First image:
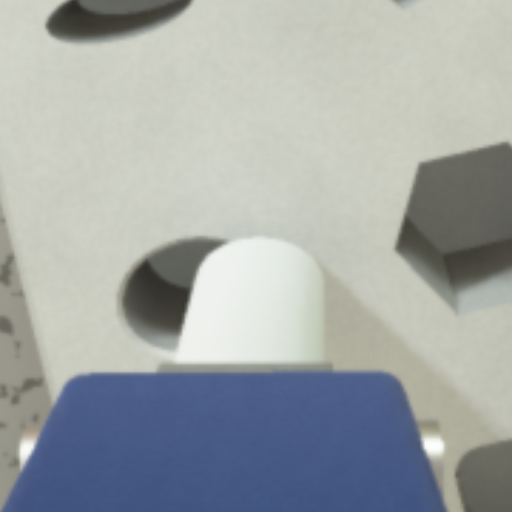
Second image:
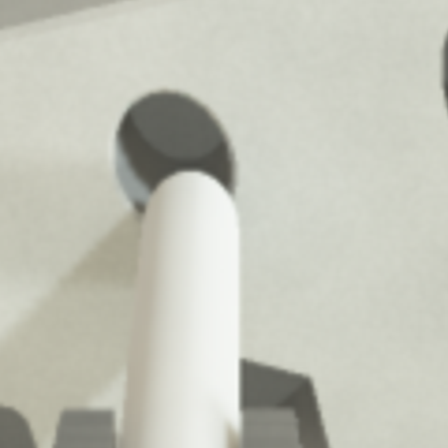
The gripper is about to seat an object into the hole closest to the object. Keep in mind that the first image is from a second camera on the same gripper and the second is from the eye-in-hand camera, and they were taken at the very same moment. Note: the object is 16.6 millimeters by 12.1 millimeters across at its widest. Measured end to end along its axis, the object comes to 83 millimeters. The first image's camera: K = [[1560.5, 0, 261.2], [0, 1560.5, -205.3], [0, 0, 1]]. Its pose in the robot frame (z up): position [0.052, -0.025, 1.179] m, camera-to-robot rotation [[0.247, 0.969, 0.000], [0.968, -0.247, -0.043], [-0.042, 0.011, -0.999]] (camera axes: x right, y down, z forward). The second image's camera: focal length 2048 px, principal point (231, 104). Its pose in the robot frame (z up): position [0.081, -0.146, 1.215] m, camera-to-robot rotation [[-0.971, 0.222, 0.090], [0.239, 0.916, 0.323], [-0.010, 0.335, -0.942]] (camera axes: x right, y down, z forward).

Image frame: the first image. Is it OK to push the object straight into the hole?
Not yet. Turn the object 14° anticlockwise, as seen from its back end. Move the object 8 mm to the left and 4 mm away from the viewer. Then slide it straight in.
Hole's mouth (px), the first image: (193, 298)
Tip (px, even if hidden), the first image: (260, 282)
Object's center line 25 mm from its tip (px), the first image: (251, 351)
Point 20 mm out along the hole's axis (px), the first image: (178, 355)
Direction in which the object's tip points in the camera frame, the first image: [0.04, 0.00, 1.00]
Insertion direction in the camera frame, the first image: [0.04, -0.01, 1.00]
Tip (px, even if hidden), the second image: (190, 229)
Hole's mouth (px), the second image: (172, 164)
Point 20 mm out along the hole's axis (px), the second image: (165, 227)
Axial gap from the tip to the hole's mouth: 0 mm
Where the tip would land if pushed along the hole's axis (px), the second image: (190, 229)
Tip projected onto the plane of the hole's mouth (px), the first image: (260, 281)
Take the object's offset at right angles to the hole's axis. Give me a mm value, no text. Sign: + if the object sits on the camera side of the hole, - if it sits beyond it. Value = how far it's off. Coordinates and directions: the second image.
-9
